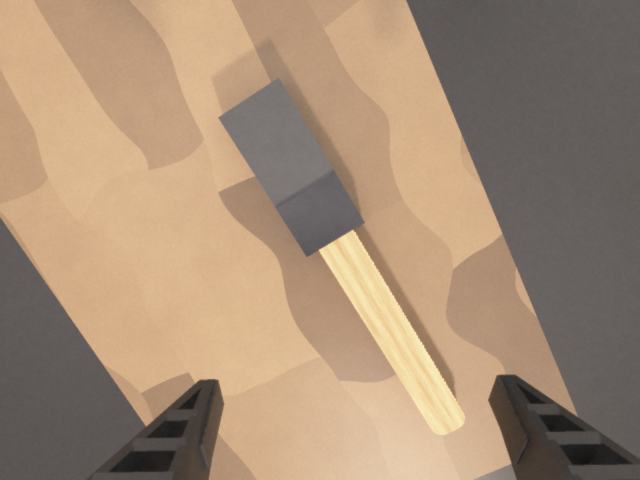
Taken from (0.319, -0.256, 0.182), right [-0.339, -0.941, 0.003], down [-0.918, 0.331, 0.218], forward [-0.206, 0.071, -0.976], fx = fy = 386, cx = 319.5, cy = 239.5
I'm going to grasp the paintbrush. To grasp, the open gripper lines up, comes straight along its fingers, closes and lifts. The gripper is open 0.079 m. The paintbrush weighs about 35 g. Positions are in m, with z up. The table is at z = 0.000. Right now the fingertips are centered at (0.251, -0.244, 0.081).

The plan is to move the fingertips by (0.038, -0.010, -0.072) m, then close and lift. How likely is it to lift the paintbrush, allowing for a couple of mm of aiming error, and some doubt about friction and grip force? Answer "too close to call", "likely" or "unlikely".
too close to call

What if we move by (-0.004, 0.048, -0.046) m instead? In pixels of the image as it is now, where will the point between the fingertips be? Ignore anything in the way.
(241, 367)
